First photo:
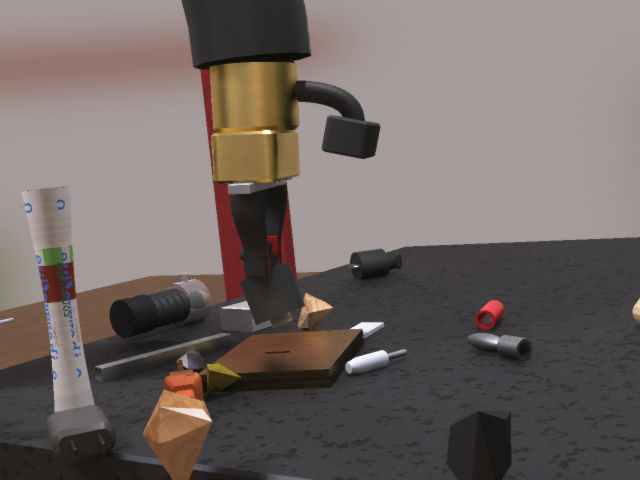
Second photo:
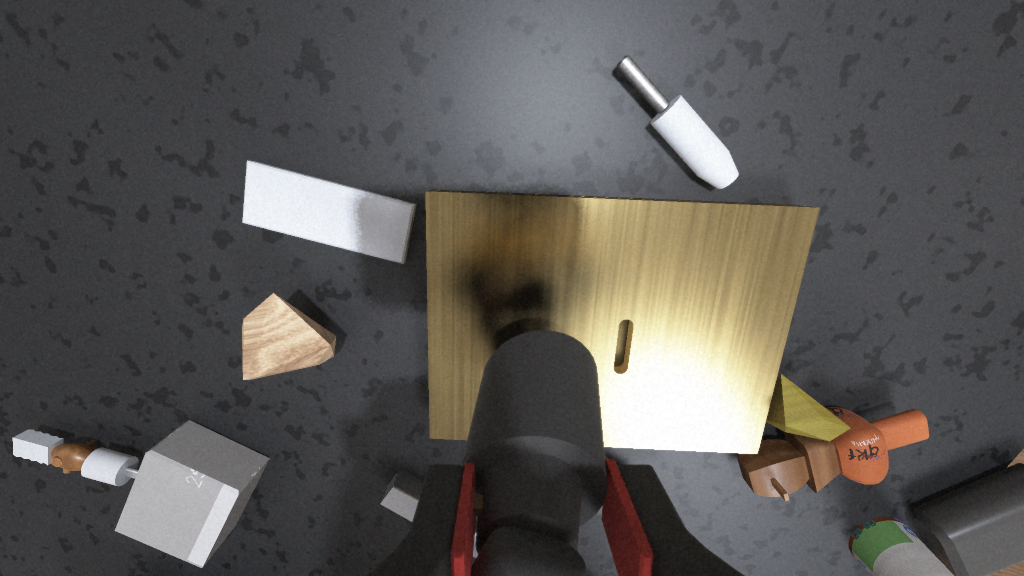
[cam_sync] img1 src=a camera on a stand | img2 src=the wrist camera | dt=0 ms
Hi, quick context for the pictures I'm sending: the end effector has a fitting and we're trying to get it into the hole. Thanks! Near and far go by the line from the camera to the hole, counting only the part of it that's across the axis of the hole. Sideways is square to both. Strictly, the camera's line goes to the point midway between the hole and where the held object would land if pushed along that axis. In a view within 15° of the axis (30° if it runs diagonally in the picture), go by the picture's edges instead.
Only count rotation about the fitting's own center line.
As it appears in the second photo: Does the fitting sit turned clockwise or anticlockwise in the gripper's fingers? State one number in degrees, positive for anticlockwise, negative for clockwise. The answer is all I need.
-17

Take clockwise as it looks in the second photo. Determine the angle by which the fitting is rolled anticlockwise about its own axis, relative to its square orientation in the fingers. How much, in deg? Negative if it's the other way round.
-17

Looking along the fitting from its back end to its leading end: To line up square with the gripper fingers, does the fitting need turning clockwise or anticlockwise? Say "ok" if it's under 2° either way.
Anticlockwise

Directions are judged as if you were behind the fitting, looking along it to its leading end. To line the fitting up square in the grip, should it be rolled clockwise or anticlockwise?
Anticlockwise
